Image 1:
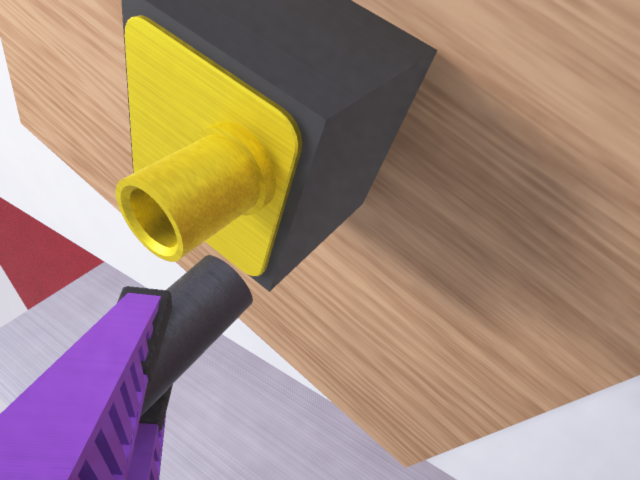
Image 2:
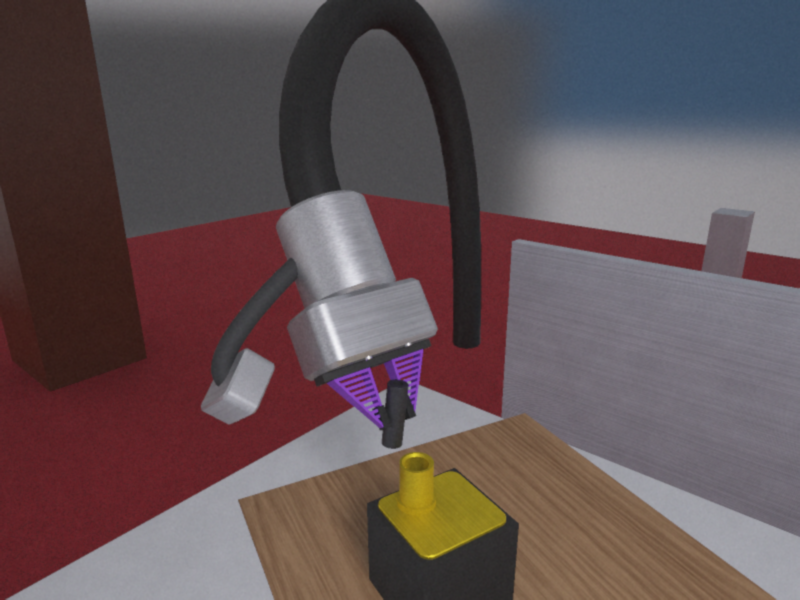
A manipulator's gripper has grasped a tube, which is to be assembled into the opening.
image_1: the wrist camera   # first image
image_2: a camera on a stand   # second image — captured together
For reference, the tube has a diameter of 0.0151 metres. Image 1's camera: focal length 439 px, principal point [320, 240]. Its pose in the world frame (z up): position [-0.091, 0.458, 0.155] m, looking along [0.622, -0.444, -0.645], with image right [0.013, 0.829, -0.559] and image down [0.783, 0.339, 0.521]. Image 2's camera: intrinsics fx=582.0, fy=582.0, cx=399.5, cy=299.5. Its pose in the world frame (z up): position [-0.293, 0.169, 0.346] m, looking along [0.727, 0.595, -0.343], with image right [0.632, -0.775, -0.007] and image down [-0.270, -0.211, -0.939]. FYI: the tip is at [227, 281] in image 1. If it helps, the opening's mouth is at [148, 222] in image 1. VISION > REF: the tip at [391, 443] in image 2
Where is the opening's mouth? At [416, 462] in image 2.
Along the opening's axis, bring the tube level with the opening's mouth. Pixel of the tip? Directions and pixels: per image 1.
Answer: [230, 278]
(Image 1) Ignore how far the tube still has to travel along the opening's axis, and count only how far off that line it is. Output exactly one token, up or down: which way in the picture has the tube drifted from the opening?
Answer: down
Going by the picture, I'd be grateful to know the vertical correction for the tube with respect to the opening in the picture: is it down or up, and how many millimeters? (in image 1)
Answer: Up, 21.9 mm
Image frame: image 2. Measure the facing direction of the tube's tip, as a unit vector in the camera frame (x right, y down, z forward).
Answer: [-0.10, 0.96, 0.28]
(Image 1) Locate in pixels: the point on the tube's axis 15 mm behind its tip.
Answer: [176, 328]
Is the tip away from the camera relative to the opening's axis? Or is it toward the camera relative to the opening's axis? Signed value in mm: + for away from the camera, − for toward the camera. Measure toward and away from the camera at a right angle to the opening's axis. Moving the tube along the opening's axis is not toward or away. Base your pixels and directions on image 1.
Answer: -15.8
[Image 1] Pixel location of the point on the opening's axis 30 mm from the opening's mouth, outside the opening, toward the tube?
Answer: [28, 295]
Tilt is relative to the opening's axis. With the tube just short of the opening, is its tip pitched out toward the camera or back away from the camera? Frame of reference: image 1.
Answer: Out toward the camera
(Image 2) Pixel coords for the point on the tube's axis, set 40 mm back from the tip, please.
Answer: [397, 392]
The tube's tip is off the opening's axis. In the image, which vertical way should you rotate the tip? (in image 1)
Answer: Down
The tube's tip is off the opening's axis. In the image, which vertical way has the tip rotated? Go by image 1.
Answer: Up
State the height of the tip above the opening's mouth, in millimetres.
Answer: 1.1 mm
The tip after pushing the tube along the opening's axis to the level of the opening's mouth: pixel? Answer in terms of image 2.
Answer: [391, 444]
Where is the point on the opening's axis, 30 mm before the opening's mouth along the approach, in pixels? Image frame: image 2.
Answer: [416, 424]
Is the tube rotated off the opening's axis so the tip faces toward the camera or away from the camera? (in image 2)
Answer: Toward
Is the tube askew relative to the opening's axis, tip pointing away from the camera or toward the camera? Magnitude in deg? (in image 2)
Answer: Toward, 4 degrees
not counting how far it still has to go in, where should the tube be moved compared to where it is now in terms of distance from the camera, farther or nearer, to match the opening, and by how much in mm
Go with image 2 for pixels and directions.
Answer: nearer, 20.8 mm
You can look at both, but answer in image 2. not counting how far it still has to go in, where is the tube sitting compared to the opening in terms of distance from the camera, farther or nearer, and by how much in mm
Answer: farther, 20.8 mm
